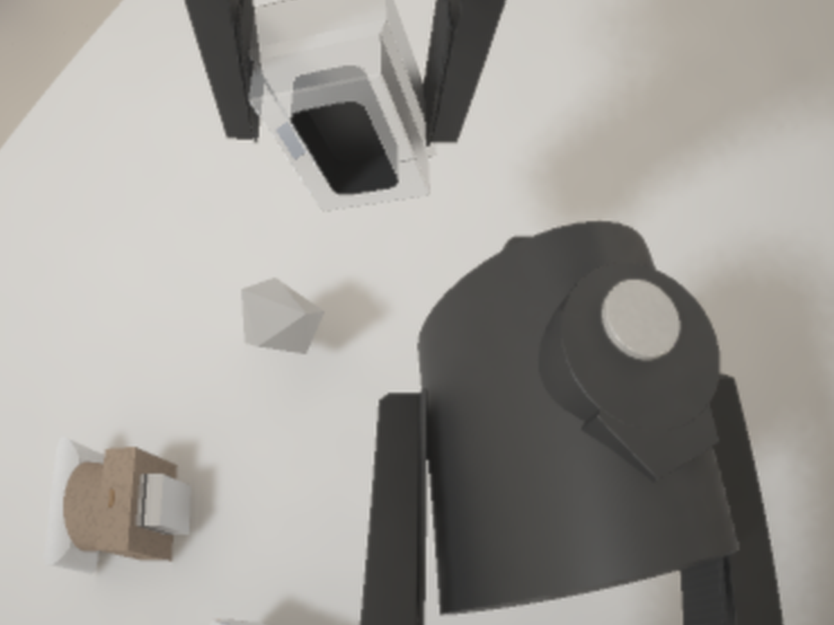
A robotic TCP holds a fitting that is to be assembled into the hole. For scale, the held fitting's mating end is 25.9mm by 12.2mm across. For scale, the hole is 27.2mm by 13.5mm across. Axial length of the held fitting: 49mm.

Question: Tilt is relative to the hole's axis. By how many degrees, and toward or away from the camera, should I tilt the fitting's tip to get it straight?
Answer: 2 degrees, toward the camera.
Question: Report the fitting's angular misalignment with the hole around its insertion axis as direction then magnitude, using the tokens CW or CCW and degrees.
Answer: CW 25
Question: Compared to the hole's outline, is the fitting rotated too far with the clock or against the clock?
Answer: with
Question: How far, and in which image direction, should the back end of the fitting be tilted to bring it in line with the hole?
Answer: 6° to the left
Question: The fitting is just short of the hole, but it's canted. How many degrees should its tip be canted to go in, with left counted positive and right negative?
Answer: -6°
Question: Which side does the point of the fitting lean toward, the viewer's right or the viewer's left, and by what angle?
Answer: The viewer's left, 6°
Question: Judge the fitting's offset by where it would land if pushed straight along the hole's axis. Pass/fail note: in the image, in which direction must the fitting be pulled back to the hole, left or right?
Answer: Left
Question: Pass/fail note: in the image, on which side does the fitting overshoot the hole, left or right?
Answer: Right
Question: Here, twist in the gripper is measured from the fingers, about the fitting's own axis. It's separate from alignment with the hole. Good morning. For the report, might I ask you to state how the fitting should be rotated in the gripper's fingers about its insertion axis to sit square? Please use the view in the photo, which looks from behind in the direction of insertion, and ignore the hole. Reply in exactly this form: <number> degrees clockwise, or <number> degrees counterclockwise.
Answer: 14 degrees counterclockwise
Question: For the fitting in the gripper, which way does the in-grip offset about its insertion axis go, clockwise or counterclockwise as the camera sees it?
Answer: clockwise
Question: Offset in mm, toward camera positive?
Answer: 5.5 mm
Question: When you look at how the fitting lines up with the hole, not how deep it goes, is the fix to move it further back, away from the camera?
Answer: Yes
